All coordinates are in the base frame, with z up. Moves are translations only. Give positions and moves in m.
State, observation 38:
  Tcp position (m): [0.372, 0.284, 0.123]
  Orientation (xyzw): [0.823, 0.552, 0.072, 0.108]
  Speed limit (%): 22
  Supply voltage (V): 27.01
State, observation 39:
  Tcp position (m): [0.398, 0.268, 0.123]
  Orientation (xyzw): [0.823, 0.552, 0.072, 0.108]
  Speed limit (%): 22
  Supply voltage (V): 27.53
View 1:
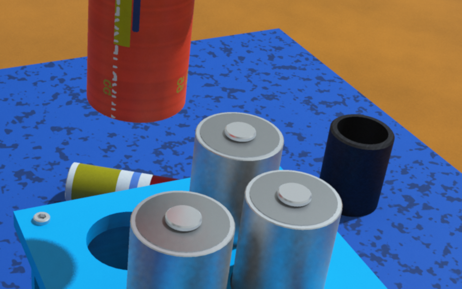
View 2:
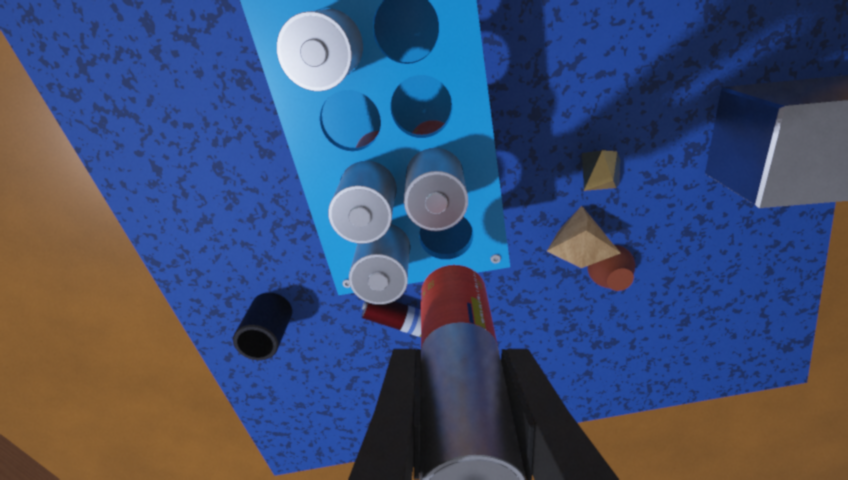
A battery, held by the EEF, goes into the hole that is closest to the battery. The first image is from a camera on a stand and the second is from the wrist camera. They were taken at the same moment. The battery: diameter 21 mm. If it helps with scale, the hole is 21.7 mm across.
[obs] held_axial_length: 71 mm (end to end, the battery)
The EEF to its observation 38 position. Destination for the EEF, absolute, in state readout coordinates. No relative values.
[0.372, 0.284, 0.123]

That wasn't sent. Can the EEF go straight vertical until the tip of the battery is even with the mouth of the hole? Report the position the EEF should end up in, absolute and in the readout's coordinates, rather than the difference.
[0.398, 0.268, 0.084]
